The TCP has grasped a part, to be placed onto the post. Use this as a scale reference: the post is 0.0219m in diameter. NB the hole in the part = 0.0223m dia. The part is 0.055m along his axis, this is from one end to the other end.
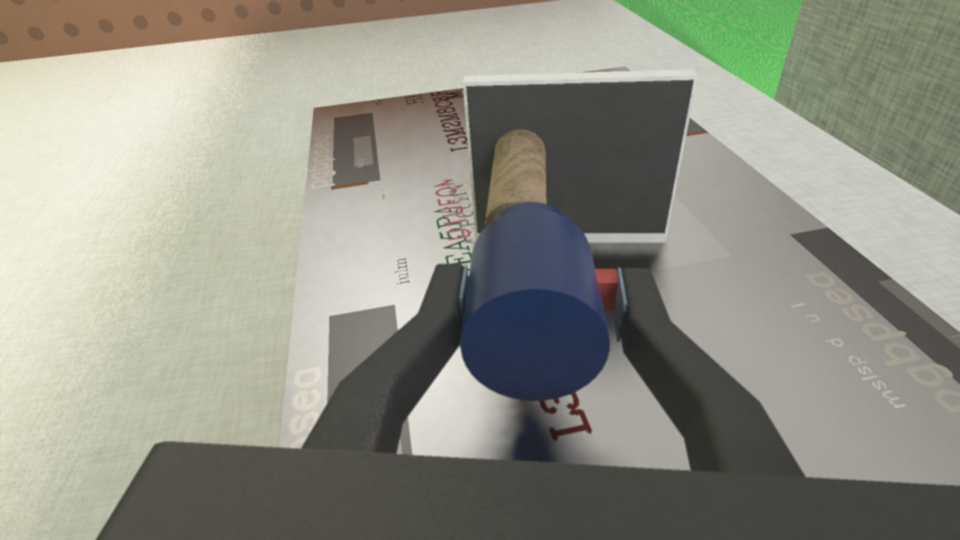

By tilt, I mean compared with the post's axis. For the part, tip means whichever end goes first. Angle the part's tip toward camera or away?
toward
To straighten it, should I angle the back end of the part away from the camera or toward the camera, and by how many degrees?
Away from the camera, 5 degrees
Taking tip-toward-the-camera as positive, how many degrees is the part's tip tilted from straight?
-5 degrees
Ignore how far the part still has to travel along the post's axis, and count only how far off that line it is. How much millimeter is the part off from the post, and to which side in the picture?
5.2 mm to the right
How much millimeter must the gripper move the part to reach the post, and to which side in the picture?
5.2 mm to the left
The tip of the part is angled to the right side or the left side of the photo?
It is angled to the left side.
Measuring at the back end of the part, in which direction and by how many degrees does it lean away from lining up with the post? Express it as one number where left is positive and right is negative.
-2°
